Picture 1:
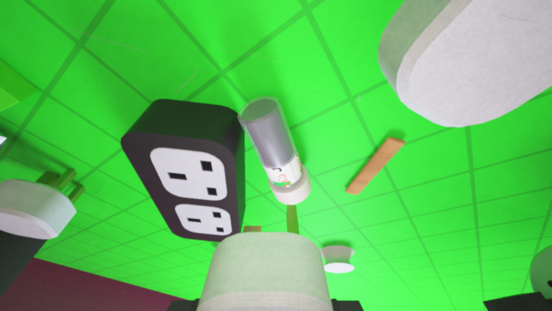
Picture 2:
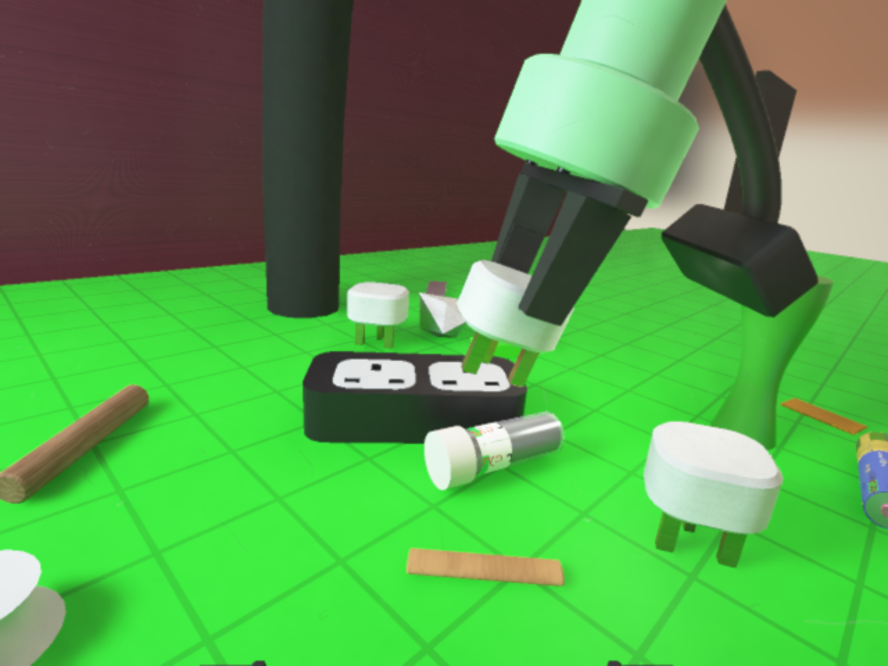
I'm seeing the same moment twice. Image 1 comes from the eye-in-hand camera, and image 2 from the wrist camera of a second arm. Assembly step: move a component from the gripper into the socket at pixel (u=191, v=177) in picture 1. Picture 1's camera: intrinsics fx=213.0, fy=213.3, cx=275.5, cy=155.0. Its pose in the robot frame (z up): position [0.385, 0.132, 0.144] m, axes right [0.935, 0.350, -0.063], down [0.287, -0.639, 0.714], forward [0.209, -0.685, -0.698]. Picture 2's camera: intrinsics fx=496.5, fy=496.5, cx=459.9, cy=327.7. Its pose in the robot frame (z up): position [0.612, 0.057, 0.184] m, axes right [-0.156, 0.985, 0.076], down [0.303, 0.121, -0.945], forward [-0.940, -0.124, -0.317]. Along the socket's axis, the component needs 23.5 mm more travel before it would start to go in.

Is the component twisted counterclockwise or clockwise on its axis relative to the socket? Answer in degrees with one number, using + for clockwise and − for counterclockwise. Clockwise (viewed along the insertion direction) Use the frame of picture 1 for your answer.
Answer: -6

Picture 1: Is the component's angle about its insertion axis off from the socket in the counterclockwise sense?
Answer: Yes.

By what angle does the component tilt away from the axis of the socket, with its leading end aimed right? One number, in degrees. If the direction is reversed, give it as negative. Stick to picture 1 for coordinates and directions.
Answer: 1

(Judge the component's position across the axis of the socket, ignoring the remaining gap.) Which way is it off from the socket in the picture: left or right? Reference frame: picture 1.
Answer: Right

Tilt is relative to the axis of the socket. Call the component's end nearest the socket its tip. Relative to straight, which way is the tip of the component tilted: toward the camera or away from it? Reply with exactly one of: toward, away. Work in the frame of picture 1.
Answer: away

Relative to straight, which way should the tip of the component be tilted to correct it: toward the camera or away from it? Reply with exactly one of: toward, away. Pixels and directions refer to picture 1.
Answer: toward

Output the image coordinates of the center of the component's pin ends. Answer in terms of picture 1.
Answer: [269, 227]

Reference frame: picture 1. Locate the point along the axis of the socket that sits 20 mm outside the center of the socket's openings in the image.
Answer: [176, 211]

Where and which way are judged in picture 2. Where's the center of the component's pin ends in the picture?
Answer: [486, 367]

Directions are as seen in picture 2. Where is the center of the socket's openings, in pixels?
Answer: [468, 375]

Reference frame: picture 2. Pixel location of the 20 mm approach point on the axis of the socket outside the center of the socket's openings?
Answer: [471, 340]

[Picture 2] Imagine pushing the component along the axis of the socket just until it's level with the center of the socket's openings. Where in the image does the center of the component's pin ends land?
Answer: [481, 415]

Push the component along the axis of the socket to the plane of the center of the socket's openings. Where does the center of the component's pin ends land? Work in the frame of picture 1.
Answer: [273, 186]
